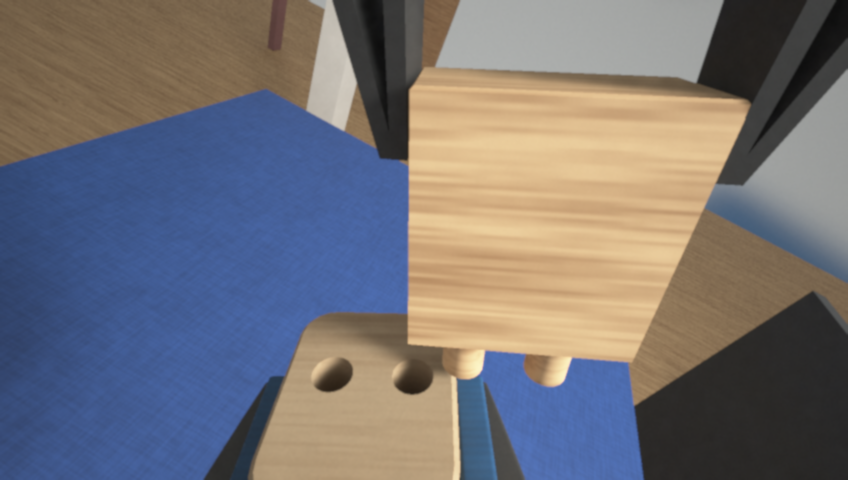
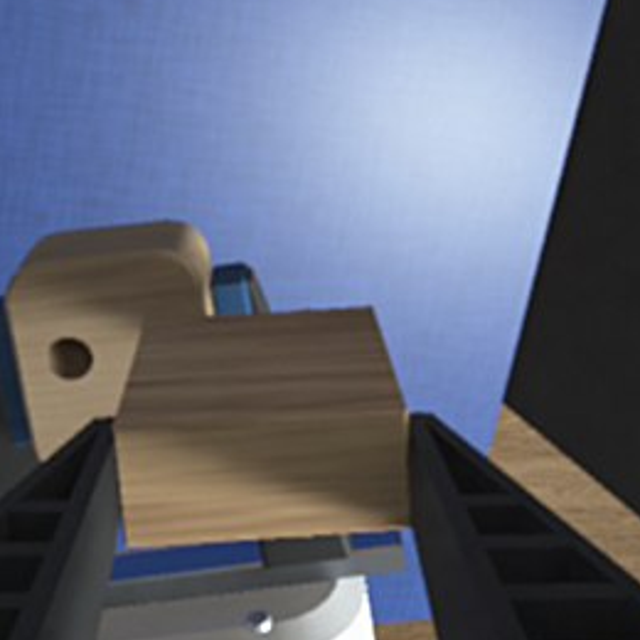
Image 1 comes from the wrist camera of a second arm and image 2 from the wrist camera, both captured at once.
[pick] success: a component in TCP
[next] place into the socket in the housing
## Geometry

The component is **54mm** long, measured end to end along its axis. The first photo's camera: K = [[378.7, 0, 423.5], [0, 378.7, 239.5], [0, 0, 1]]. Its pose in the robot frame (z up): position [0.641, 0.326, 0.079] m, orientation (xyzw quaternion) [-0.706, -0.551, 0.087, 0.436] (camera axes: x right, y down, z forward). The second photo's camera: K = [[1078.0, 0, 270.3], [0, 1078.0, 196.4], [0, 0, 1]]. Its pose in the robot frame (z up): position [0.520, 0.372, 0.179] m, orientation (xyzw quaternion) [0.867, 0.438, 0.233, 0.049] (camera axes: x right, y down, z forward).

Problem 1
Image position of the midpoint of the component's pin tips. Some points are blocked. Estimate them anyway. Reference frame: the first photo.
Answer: (502,367)
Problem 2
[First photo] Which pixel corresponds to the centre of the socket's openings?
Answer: (372,375)
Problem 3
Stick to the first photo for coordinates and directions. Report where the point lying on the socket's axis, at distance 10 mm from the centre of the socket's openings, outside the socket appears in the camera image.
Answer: (368,341)
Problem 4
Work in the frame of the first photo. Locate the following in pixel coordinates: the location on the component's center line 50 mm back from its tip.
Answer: (554,110)
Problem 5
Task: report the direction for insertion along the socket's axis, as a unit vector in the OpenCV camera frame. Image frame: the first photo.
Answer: [0.00, 0.82, 0.57]
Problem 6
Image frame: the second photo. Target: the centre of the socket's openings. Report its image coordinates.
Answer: (115,353)
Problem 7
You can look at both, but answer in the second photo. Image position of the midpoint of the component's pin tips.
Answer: (261,332)
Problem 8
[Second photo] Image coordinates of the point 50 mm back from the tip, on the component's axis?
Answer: (263,467)
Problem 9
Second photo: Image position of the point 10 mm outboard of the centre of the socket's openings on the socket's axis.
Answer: (106,378)
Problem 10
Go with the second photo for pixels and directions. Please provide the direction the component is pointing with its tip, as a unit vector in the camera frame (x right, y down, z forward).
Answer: [-0.01, -0.22, 0.98]
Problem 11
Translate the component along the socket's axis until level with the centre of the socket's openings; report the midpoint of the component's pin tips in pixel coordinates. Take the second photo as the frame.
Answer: (261,329)
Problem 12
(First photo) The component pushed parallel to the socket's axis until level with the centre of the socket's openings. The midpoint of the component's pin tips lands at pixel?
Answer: (501,371)
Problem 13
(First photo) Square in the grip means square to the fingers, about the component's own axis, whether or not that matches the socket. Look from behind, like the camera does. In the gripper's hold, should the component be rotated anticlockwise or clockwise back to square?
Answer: It should be rotated clockwise by 3 degrees.
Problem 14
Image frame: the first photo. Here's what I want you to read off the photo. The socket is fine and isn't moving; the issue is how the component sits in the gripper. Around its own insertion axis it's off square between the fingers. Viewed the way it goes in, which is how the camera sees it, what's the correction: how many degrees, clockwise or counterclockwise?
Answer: 3 degrees clockwise
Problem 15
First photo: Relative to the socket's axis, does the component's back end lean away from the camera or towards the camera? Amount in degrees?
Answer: Away, 3°
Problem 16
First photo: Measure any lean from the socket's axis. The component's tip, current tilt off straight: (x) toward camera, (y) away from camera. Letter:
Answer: x
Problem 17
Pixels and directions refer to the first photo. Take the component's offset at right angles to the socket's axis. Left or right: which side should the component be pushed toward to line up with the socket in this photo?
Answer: left
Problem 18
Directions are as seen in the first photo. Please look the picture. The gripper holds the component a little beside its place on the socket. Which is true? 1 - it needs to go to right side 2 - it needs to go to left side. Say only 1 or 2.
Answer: 2
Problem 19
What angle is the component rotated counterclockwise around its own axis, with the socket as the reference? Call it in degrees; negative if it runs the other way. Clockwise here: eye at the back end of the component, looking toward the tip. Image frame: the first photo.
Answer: -3
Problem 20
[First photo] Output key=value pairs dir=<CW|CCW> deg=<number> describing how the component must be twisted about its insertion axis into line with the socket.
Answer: dir=CCW deg=3
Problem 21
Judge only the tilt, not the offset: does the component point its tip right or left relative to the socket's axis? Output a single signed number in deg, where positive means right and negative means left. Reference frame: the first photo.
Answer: -1
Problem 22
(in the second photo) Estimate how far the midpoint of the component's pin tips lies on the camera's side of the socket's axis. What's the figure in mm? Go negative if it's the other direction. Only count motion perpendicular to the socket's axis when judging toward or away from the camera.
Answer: +10
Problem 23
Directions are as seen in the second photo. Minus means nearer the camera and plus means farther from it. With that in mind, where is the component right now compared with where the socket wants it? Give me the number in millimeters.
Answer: -10 mm
